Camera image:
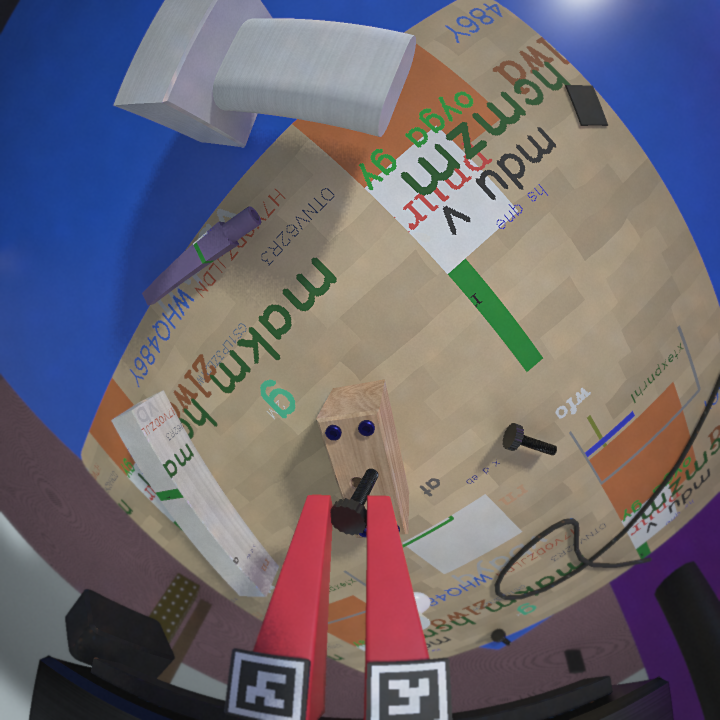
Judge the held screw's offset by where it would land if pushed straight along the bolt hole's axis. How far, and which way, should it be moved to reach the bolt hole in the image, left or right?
4.7 mm left
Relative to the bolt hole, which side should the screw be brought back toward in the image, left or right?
Left
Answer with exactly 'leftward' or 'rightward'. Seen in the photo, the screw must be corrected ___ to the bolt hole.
leftward
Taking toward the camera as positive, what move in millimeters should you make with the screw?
-8.8 mm
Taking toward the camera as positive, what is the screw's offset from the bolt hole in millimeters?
8.8 mm
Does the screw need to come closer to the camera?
No.
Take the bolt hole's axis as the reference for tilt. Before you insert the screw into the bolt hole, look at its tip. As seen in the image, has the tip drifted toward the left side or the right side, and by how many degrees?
The right side, 11 degrees
